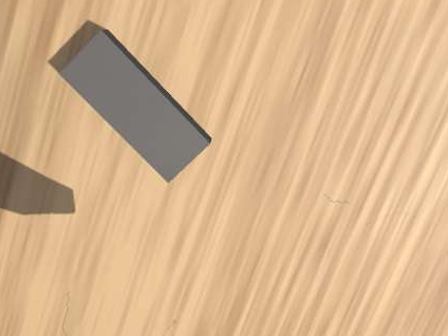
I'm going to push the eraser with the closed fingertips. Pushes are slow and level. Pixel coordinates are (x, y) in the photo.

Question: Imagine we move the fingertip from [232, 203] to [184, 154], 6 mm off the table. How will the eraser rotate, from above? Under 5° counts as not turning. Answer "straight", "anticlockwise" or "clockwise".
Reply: straight
